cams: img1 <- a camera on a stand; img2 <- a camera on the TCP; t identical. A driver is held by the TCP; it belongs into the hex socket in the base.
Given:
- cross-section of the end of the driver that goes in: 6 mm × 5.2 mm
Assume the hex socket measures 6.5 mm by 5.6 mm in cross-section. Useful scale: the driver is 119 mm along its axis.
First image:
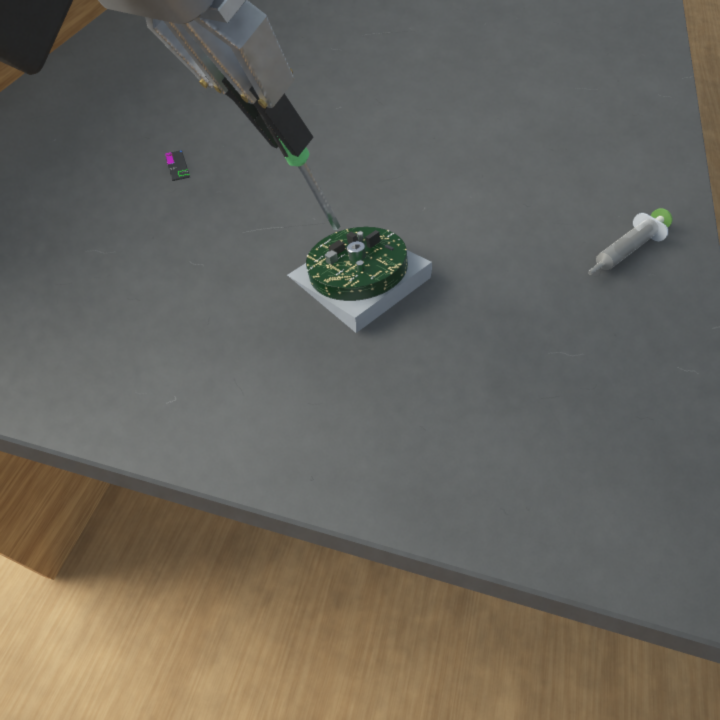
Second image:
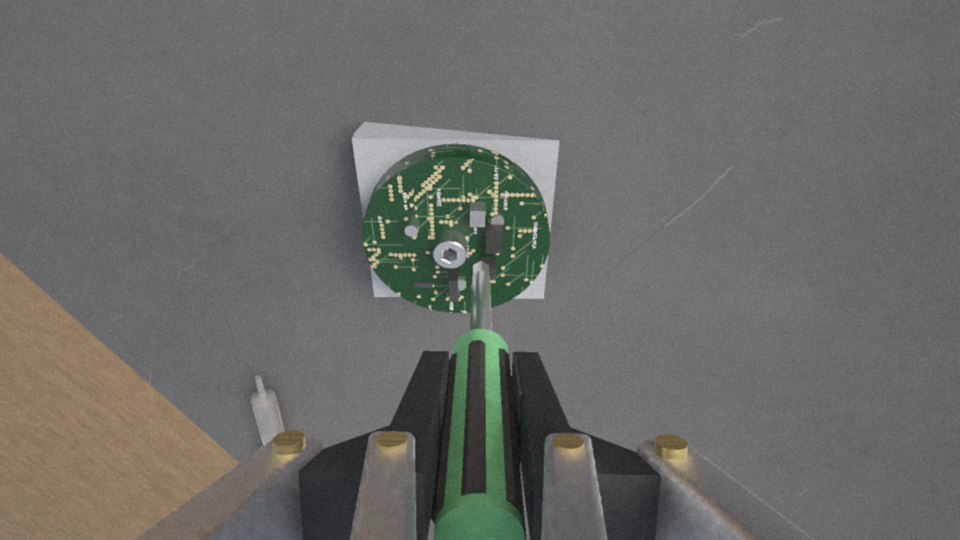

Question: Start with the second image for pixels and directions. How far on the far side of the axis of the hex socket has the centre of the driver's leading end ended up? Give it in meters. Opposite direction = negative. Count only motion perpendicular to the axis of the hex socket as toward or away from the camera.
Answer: -0.005

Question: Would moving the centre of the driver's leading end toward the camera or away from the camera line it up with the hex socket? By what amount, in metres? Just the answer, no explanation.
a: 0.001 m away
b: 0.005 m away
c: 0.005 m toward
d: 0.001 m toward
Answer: b

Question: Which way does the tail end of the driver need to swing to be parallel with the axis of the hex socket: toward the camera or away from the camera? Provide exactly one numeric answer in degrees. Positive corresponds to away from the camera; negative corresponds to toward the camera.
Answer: 16.7

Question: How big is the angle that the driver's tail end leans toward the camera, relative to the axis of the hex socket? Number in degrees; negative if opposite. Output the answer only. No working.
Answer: 16.7

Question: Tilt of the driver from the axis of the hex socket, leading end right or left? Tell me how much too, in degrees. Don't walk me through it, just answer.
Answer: Right, 0.8 degrees

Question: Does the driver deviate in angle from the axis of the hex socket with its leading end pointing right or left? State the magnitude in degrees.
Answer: Right, 0.8 degrees
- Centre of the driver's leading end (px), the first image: (336, 227)
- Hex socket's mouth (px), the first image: (355, 246)
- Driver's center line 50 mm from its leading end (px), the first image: (305, 170)
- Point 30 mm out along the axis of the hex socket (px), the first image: (349, 207)
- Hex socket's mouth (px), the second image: (449, 255)
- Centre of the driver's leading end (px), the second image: (481, 268)
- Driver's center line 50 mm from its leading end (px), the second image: (480, 335)
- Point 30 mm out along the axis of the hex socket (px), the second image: (445, 310)
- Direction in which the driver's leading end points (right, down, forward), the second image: [0.01, -0.35, 0.93]
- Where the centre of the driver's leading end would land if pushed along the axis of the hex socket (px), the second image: (481, 246)
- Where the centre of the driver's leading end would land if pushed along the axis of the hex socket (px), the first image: (340, 243)

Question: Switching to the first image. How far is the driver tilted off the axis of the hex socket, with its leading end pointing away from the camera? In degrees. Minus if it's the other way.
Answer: 10.0

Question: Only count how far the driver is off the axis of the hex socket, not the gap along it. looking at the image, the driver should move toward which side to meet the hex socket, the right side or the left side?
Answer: the right side

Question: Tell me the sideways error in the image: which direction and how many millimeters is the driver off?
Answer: Left, 10 mm
